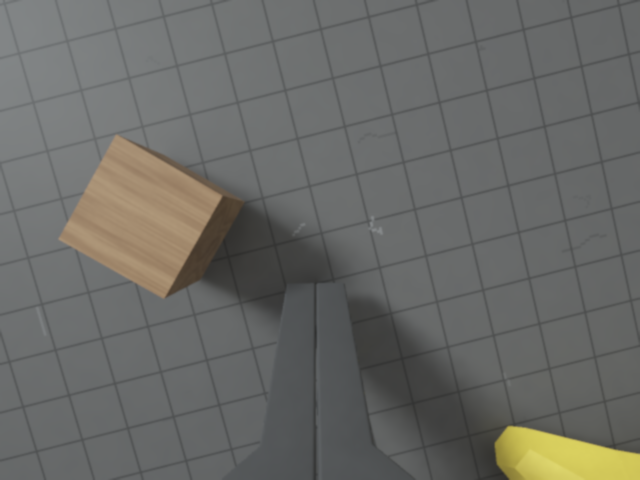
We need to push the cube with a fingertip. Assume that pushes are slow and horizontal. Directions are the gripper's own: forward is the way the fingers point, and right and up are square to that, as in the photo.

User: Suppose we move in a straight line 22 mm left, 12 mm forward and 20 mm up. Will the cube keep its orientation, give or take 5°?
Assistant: No.
